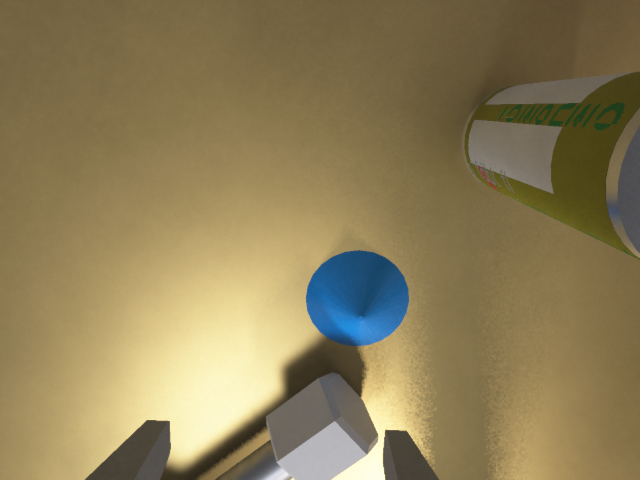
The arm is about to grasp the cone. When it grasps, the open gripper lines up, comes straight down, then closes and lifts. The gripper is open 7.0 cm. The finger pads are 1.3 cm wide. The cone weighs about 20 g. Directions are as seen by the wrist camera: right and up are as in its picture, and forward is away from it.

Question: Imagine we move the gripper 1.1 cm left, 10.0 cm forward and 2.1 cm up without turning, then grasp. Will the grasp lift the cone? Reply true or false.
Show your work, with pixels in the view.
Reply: Open fingertips: (208, 319) and (338, 325)
Their height above the table: 1.4 cm
Way in: a finger hits the cone at (352, 320).
Answer: false

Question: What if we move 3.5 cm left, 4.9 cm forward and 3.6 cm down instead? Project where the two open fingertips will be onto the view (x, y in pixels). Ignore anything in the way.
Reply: (125, 471) and (287, 478)

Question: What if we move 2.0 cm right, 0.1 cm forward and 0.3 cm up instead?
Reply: (230, 424) and (442, 433)

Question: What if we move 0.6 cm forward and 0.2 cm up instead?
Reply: (176, 420) and (381, 429)

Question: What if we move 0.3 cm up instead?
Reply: (170, 424) and (383, 432)
